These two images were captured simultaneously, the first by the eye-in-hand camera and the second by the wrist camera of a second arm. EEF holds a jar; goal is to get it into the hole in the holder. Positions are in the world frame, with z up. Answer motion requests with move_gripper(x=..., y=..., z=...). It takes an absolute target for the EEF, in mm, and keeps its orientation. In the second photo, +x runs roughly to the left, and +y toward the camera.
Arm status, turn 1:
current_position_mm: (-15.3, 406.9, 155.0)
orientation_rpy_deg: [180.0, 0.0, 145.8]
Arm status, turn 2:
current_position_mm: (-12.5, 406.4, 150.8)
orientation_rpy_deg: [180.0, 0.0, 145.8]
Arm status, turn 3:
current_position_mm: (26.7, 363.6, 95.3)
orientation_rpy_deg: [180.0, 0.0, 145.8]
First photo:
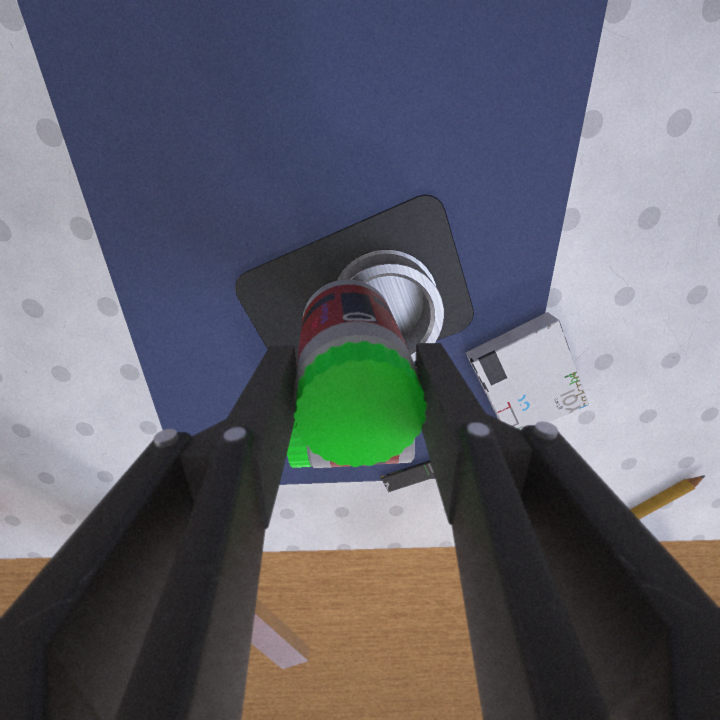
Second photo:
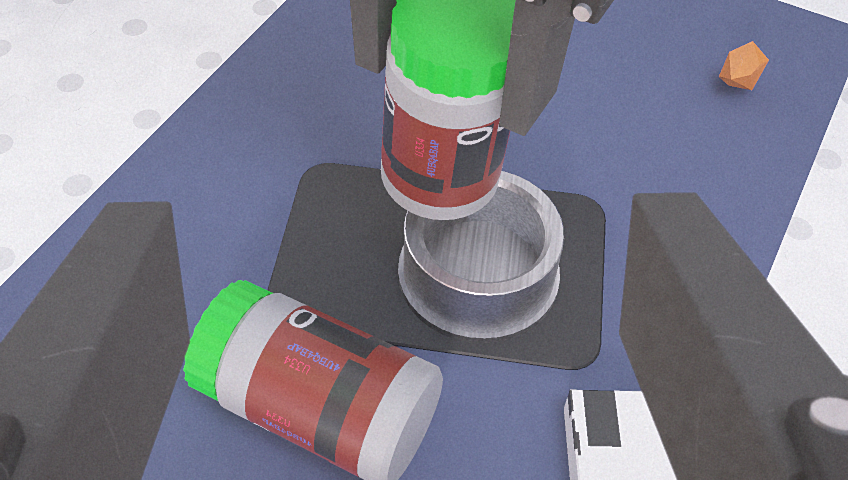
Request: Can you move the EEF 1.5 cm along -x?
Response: move_gripper(x=11.7, y=363.6, z=95.3)
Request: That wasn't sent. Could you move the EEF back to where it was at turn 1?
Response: move_gripper(x=-15.3, y=406.9, z=155.0)
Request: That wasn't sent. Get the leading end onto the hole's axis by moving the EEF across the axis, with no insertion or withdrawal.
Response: move_gripper(x=11.1, y=379.3, z=95.3)
